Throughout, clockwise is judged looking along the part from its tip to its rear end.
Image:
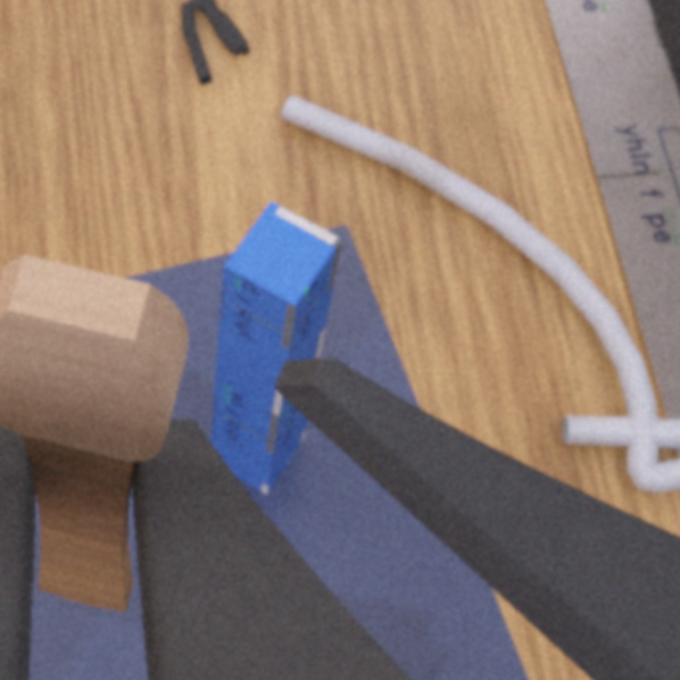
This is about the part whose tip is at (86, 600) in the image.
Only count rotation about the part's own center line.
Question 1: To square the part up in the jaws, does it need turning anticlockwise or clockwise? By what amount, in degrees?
clockwise, 16°
